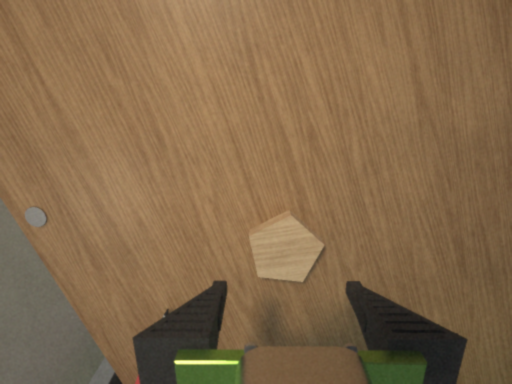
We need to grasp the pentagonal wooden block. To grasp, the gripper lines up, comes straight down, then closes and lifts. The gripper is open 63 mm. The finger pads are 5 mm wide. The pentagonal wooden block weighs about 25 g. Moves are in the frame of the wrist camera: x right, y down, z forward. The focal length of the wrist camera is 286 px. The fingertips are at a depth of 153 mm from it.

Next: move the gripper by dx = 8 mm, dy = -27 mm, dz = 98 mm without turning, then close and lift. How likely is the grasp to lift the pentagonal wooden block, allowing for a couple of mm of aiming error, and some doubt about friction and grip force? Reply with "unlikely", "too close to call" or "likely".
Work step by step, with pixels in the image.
Open fingertips: [247, 218] and [319, 218]
Their height above the table: 9 mm
Way in: clear.
The fingers overlap it by 5 mm from their tips.
They meet a corner or a slope.
That's too steep for friction to hold.
Answer: unlikely

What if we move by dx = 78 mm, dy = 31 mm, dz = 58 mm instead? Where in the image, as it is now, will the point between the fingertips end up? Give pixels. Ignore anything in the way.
[384, 302]

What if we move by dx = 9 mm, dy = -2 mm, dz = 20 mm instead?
[297, 272]

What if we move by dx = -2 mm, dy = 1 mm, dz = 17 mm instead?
[279, 279]

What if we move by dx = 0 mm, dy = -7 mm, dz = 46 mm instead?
[279, 254]

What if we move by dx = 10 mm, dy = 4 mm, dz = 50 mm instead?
[292, 268]

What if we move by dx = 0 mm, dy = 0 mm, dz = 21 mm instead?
[282, 274]

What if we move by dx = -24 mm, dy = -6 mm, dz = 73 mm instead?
[246, 248]

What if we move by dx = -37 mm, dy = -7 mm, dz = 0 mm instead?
[217, 274]
